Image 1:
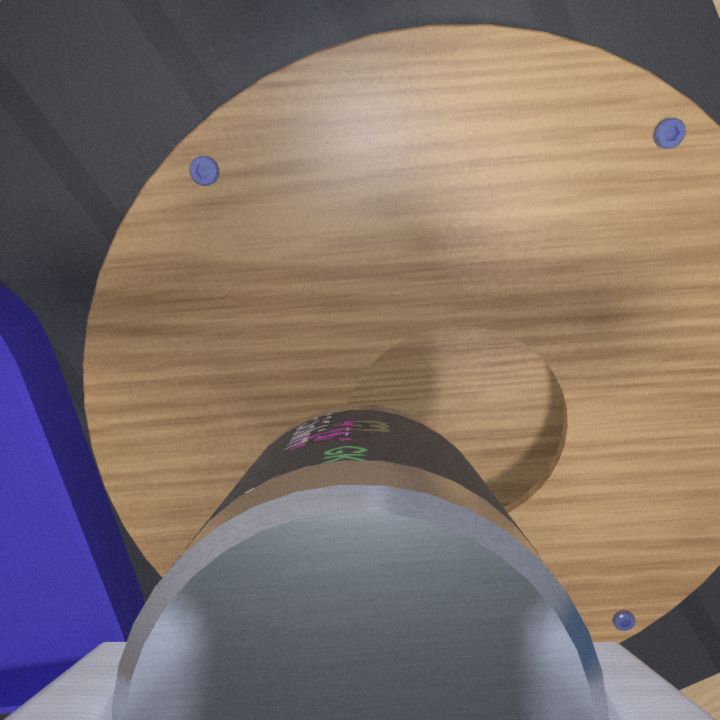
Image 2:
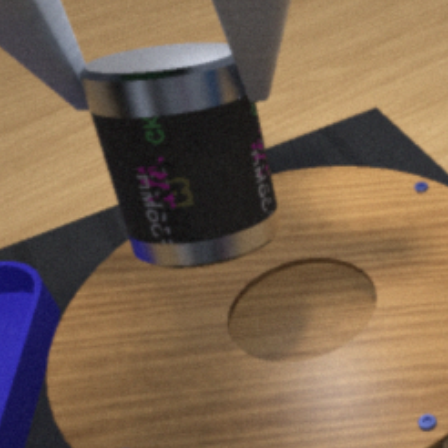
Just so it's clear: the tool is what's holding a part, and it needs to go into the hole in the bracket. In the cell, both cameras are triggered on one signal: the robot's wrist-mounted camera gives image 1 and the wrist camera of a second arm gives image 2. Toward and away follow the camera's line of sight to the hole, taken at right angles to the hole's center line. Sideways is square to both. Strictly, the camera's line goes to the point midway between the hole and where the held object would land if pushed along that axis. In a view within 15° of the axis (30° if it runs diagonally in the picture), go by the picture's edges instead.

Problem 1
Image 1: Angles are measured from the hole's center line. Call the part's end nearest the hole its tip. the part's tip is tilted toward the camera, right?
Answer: no
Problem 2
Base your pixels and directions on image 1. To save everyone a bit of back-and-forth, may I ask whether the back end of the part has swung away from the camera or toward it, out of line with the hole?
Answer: Toward
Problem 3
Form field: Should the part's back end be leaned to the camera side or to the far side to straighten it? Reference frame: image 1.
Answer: The back end should be leaned 17° to the far side.
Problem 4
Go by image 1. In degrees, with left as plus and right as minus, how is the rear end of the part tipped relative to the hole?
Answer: -2°
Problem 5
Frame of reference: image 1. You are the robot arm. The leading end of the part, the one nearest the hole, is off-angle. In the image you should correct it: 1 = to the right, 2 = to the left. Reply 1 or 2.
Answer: 1
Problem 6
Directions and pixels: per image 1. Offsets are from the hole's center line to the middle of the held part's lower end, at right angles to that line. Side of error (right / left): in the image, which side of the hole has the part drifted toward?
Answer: Left
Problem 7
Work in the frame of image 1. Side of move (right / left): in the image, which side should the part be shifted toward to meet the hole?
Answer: Right
